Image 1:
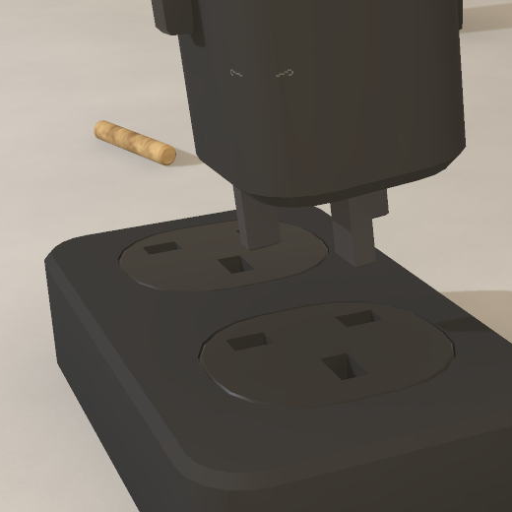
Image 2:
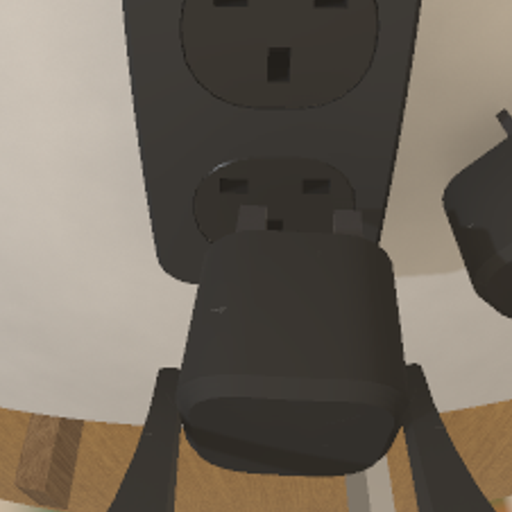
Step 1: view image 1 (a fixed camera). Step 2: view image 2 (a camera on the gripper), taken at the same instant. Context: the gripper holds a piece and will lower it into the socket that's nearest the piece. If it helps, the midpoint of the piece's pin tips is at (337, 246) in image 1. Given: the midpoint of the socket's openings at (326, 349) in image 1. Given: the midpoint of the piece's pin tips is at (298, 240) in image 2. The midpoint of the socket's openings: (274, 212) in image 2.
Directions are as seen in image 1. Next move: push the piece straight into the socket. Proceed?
Not yet. Tilt the piece's rear end 4° right, pivoting on its leading end. Shift the piece 0.0025 m left and 0.0077 m towards the camera. Then slide it straight in.
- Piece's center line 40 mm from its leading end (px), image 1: (313, 23)
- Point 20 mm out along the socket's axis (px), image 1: (323, 244)
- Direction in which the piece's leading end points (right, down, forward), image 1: [0.12, 0.91, 0.40]
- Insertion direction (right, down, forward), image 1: [0.04, 0.92, 0.39]
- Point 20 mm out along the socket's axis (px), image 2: (276, 266)
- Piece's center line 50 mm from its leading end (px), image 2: (290, 423)
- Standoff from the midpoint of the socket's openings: 0.0166 m
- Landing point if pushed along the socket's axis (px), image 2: (295, 196)
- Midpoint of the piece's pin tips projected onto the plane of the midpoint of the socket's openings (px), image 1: (339, 330)
